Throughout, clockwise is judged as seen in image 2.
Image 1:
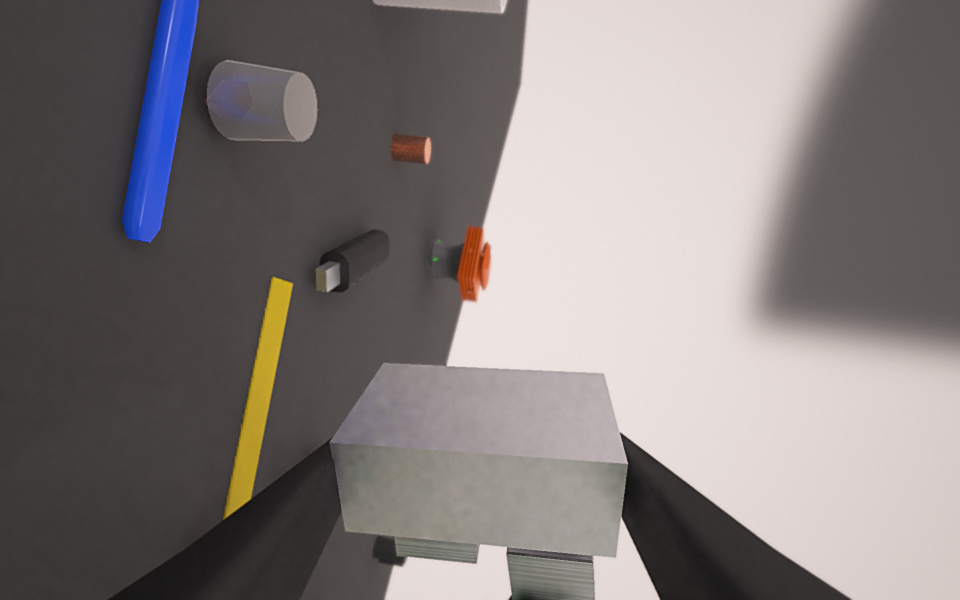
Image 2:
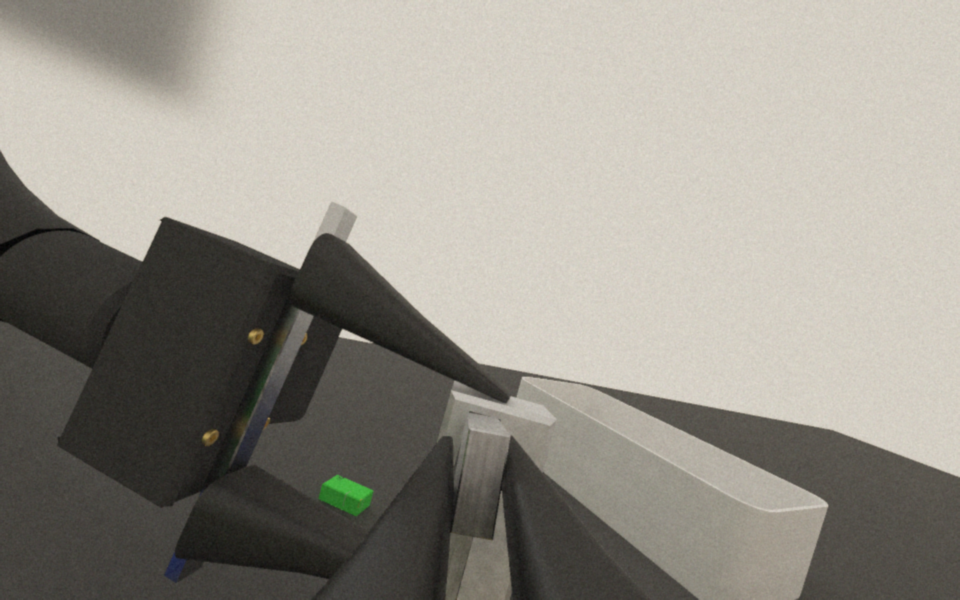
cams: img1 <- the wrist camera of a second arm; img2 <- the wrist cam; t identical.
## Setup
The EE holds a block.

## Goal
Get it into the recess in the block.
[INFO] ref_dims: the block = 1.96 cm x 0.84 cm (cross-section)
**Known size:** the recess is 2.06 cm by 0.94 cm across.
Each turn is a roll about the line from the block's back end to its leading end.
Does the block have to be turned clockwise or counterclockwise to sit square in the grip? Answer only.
Counterclockwise
